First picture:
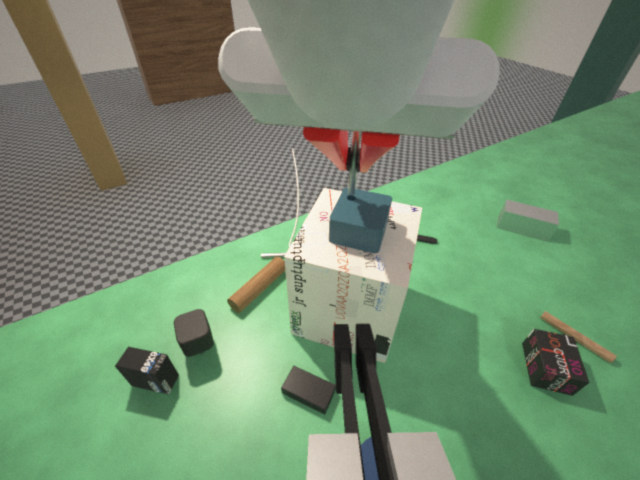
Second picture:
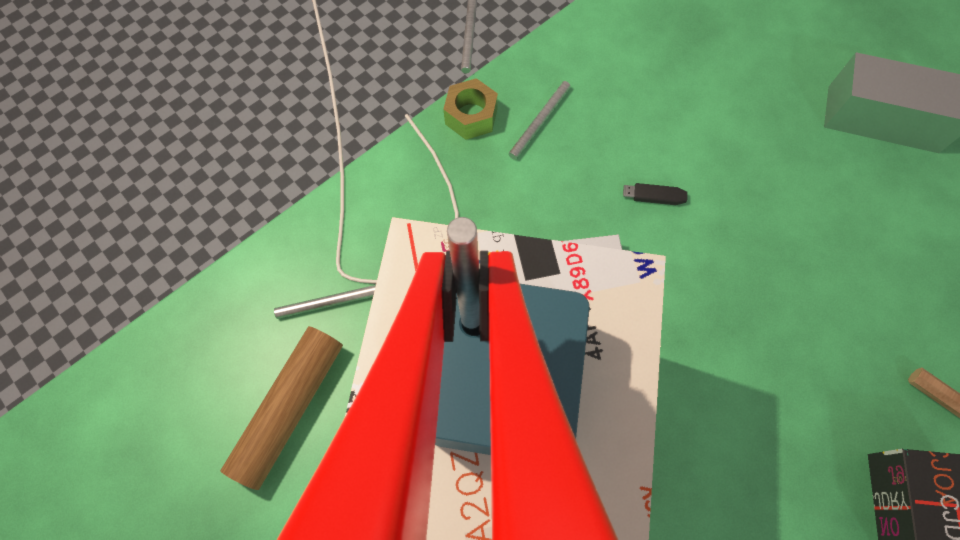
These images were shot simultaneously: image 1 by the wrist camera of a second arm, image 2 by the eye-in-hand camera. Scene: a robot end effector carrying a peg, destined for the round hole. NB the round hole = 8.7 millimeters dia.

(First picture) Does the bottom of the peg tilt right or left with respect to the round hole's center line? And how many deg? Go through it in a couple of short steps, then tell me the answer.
Bottom at [351, 193]
50 mm back along its center line: [355, 143]
If it were straight, that would be at [355, 143]
The difference has a component of 0.2 px left
At about 1.2 px/mm, that's 0.2 / 1.2 = 0.2 mm
Its rear end leans asin(0.2 / 50) = 0° that way
Answer: 0°
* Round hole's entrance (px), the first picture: [351, 197]
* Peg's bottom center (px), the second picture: [471, 318]
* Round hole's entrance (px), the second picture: [474, 322]
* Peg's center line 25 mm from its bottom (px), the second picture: [468, 293]
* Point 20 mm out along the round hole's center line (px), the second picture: [472, 303]
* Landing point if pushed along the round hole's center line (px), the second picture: [471, 322]
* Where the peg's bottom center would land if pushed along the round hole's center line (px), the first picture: [350, 197]
